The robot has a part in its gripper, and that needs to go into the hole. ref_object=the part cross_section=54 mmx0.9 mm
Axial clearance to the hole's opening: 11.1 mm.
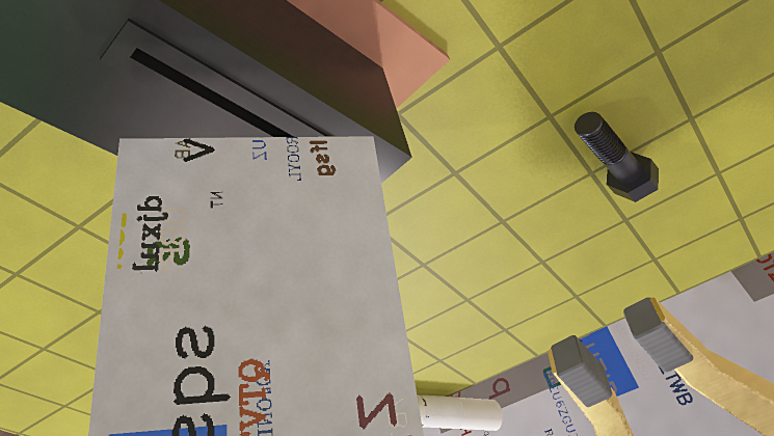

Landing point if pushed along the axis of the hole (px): [249, 106]
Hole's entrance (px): [243, 114]
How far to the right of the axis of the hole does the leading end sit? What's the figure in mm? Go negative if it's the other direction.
1.5
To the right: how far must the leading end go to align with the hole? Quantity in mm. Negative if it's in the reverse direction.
-1.5
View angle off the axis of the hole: 38°
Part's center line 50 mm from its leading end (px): [259, 384]
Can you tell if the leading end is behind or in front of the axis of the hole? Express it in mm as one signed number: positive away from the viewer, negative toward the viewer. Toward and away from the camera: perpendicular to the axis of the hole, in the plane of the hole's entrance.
-2.2
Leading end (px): [250, 137]
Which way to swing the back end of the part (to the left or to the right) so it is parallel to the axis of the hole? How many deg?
Left, 1°
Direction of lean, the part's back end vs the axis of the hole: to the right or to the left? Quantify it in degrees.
Right, 1°
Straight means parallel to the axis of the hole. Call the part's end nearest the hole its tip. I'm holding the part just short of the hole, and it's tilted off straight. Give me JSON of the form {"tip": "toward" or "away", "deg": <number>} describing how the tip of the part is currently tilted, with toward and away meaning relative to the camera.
{"tip": "toward", "deg": 16}
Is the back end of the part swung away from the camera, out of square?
Yes
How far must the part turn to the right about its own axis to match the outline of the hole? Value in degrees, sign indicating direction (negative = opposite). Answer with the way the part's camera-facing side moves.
35
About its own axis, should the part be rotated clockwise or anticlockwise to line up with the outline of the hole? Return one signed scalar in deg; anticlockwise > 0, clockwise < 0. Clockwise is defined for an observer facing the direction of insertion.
-35
